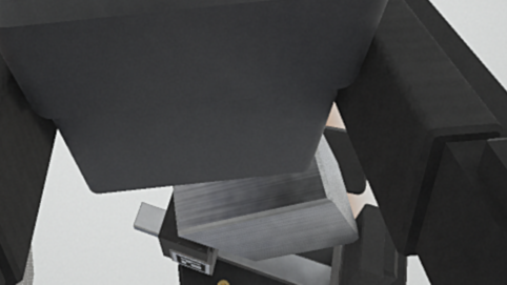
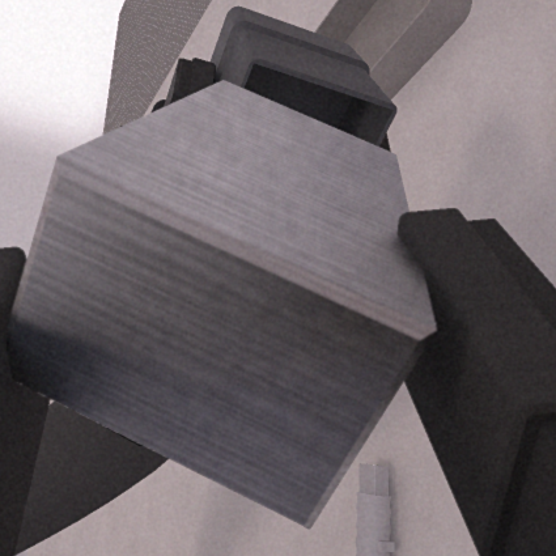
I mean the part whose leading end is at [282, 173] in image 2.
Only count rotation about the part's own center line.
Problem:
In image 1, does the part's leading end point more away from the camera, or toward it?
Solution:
toward
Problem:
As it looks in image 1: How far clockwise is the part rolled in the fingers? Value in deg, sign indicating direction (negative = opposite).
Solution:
-26
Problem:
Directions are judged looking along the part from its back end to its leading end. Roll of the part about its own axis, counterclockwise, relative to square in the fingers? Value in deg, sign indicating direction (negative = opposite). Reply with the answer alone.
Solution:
-26
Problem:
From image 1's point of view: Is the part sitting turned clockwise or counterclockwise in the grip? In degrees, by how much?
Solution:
26° counterclockwise
